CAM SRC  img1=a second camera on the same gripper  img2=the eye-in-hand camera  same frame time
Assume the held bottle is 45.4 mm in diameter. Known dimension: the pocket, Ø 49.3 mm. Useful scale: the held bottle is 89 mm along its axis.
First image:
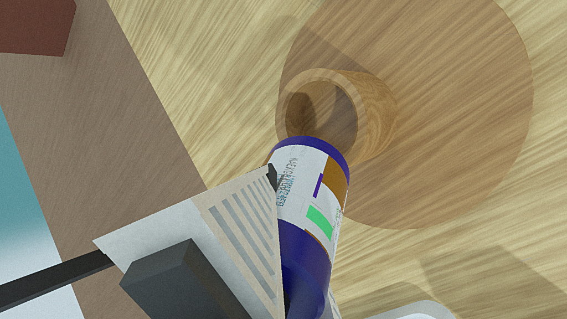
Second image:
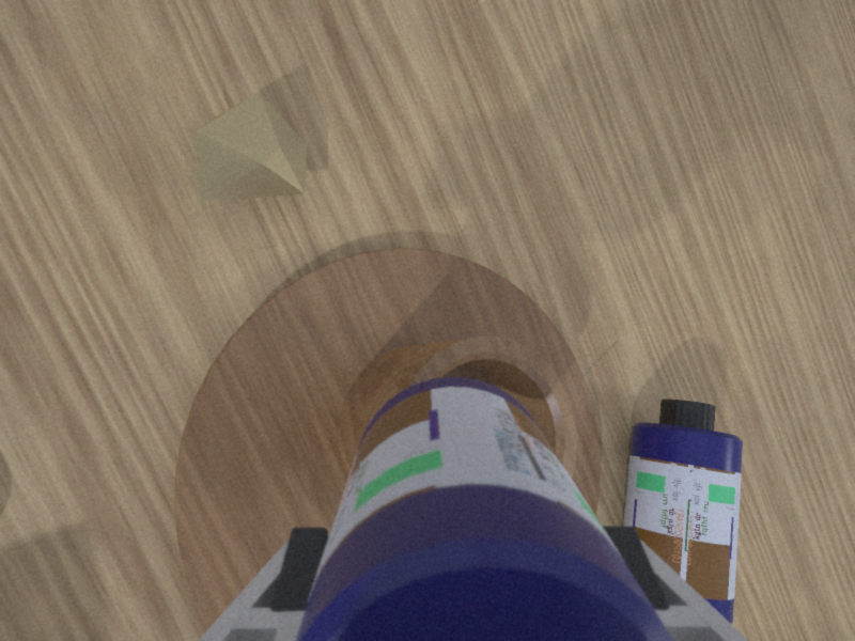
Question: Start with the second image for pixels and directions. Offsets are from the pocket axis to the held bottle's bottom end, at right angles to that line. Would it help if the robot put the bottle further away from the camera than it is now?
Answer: Yes
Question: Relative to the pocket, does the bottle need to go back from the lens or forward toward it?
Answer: Back from the lens, 23 mm.
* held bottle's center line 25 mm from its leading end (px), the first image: (296, 200)
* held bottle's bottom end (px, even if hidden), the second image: (451, 467)
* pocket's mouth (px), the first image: (316, 123)
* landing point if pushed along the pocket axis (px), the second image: (415, 456)
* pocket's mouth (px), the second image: (492, 442)
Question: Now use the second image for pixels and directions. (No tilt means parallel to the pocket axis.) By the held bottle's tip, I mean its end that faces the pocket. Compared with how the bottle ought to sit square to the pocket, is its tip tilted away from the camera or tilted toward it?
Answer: Away from the camera
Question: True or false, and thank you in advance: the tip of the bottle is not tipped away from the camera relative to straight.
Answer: False
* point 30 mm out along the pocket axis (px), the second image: (557, 454)
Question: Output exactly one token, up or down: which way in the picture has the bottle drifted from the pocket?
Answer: down
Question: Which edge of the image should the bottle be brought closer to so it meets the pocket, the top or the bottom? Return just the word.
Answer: top
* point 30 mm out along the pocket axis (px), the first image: (285, 127)
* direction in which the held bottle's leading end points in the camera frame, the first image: [0.28, -0.53, 0.80]
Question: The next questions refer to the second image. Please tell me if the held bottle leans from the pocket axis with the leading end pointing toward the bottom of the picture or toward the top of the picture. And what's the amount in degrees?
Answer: 19 degrees up
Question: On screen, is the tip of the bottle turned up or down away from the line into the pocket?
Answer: up
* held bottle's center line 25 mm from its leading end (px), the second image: (457, 516)
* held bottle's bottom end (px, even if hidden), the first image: (307, 171)
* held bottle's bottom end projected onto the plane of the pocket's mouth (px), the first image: (327, 163)
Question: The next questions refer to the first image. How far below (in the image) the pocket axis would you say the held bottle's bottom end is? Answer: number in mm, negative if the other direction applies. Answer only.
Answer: 25
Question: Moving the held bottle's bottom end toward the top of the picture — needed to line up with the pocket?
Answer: yes
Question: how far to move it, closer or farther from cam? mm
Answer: farther, 1 mm
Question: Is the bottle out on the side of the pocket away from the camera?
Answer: No
